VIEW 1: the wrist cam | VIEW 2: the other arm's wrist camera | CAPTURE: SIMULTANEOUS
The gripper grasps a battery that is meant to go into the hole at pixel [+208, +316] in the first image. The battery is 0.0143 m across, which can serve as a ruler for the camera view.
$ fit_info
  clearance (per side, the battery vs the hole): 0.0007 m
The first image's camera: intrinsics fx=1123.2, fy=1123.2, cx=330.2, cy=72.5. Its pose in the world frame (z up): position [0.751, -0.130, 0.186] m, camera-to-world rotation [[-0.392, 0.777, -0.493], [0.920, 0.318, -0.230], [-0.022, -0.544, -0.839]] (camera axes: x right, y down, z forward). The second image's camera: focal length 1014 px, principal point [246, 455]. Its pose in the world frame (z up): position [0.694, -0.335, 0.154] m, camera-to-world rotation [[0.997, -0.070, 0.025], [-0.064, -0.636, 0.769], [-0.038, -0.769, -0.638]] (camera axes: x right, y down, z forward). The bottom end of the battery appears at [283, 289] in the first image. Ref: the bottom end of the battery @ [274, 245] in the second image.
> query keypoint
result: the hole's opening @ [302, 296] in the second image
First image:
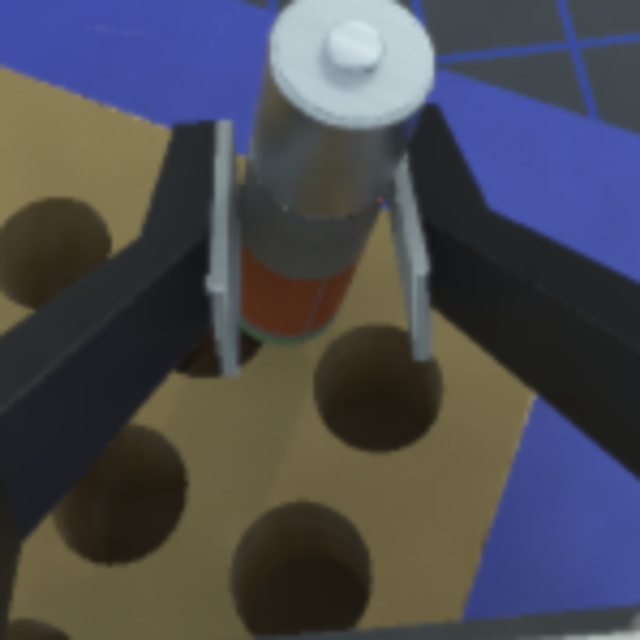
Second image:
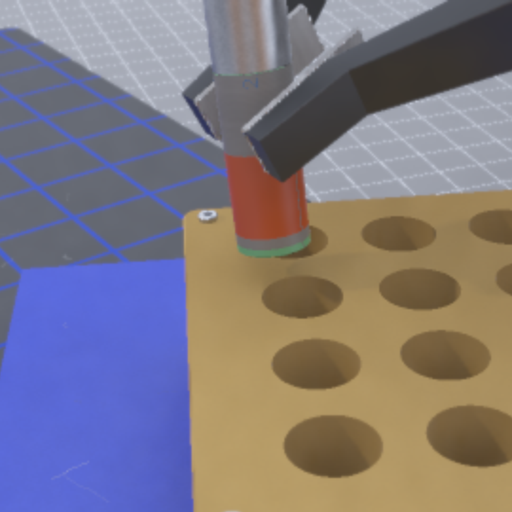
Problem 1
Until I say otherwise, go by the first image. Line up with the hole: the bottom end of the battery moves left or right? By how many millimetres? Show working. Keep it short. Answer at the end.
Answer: Lower end at [283, 289], hole at [208, 316]
Gap along the axis ≈ 6.6 mm
Pushed straight in, it lands at [286, 309]
Its miss has a component of 78.1 px right
Scale that way ≈ 8.09 px/mm
Offset = 78.1 / 8.09 = 9.7 mm
Answer: left, 9.7 mm
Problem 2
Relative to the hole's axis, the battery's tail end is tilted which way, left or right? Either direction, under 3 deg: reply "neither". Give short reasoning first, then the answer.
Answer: Lower end at [283, 289]
50 mm back along its center line: [352, 52]
If it were straight, that would be at [248, 56]
The difference has a component of 102.4 px right
At about 12.04 px/mm, that's 102.4 / 12.04 = 8.5 mm
Its tail end leans asin(8.5 / 50) = 10° that way, so its lower end points left
Answer: right
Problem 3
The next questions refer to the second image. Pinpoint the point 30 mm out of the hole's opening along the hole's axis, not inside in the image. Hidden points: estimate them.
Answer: [301, 146]
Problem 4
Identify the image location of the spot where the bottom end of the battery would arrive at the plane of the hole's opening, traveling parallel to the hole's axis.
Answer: [274, 275]
